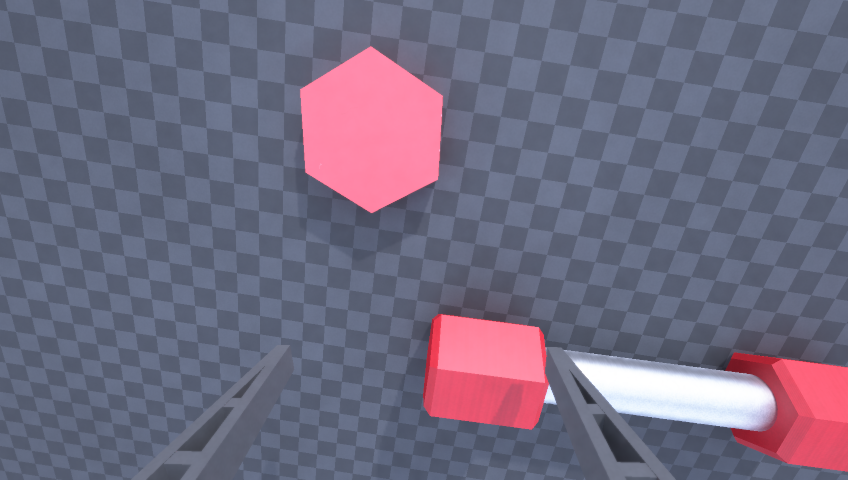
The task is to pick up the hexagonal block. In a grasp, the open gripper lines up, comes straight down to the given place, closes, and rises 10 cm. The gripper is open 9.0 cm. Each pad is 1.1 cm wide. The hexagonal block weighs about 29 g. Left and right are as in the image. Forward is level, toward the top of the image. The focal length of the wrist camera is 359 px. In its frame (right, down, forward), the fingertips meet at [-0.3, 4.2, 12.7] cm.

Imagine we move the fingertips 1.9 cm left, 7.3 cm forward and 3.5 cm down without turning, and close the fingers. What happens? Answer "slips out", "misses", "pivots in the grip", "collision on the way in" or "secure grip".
misses
